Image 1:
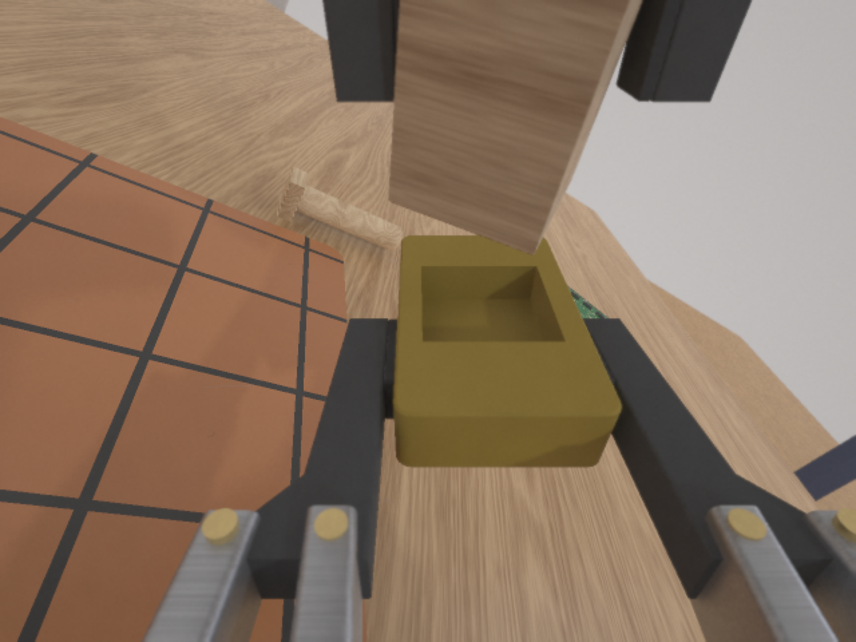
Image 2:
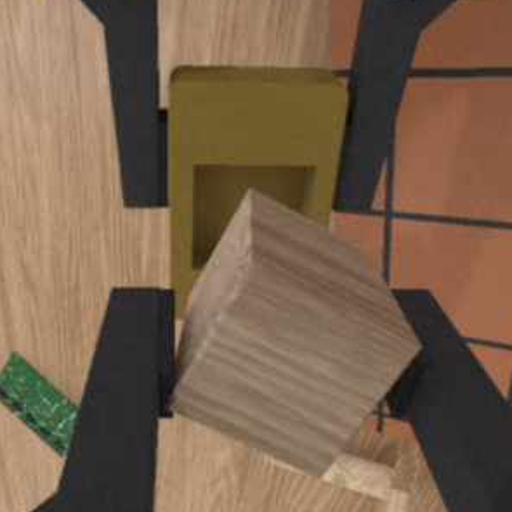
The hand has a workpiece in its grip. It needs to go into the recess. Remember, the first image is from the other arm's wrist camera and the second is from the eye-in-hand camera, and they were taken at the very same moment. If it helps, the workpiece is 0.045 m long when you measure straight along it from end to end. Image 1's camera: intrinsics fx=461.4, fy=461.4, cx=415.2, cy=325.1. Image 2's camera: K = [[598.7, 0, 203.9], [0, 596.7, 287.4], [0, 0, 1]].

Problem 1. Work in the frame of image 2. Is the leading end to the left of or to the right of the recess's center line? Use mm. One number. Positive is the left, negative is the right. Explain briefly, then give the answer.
Leading end at [275, 272], recess at [251, 220]
Gap along the axis ≈ 26.5 mm
Pushed straight in, it lands at [262, 217]
Its miss has a component of 11.4 px to the right
Scale that way ≈ 3.94 px/mm
Offset = 11.4 / 3.94 = 2.9 mm
Answer: -2.9
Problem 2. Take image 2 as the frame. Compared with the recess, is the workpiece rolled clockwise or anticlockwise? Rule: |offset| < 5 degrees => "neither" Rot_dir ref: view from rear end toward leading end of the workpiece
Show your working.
Across its leading end, its midline runs from [221, 244] to [327, 299]
Matched to the recess, that would run from [214, 269] to [336, 275]
So it's rolled about 26° clockwise
Answer: clockwise
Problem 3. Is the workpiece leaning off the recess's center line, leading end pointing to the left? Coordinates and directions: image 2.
no
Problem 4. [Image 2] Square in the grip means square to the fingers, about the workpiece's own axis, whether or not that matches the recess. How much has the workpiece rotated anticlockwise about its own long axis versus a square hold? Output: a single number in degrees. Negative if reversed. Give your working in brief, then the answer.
Across its leading end, its midline runs from [221, 244] to [327, 299]
Square in the fingers, that would run from [214, 269] to [336, 274]
So it's rolled about 26° clockwise
Answer: -26
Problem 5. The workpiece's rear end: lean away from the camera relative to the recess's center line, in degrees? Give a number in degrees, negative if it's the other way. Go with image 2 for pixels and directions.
-11
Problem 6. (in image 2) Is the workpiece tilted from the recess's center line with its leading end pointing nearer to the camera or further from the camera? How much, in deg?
11 degrees further
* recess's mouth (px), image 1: [485, 299]
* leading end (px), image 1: [484, 192]
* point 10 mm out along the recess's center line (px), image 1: [490, 262]
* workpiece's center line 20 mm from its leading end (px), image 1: [510, 86]
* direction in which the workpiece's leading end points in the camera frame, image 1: [-0.10, 0.65, 0.75]
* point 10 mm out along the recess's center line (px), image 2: [254, 239]
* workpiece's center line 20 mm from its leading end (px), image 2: [279, 310]
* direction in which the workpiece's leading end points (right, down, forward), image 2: [0.06, -0.39, 0.92]
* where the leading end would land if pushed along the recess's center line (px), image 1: [474, 301]
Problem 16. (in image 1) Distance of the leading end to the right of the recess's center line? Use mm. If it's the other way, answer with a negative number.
-2.6
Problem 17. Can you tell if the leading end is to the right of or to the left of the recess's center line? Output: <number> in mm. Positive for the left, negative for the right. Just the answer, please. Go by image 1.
2.6
